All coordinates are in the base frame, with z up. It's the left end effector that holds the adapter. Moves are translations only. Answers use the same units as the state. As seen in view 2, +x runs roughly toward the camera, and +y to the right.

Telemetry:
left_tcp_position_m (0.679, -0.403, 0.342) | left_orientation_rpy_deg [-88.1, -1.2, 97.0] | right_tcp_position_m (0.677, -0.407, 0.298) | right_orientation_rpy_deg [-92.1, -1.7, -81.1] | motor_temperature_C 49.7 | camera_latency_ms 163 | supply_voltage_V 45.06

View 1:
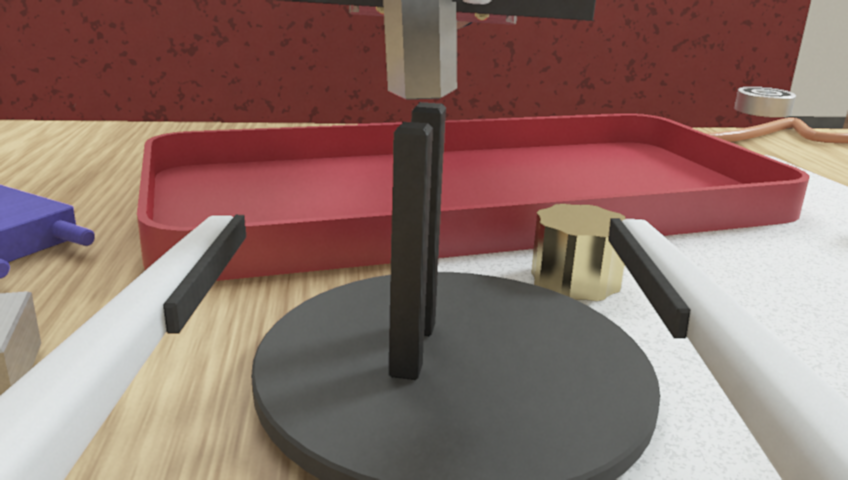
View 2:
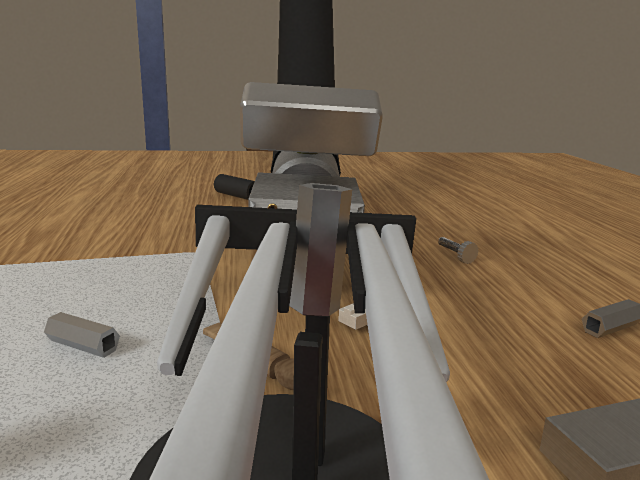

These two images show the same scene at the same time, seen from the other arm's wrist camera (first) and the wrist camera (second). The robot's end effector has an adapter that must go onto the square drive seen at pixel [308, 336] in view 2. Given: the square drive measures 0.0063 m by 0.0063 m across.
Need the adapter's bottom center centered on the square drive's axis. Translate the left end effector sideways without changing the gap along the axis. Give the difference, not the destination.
(0.008, 0.000, 0.000)
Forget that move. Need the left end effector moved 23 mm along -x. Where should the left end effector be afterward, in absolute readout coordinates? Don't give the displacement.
(0.656, -0.403, 0.342)
